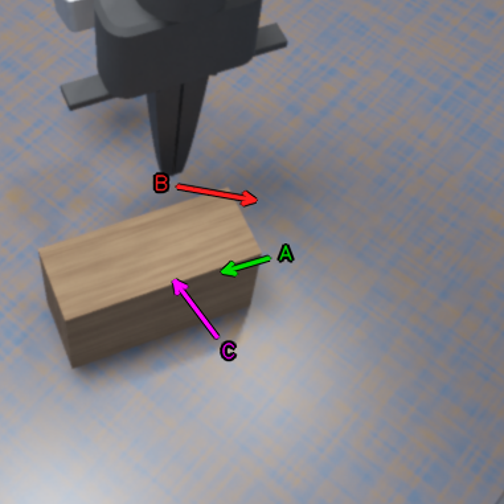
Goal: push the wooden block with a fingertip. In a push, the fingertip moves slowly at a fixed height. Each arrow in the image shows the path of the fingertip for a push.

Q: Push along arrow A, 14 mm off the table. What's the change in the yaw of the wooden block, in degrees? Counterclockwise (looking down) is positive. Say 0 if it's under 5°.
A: 0
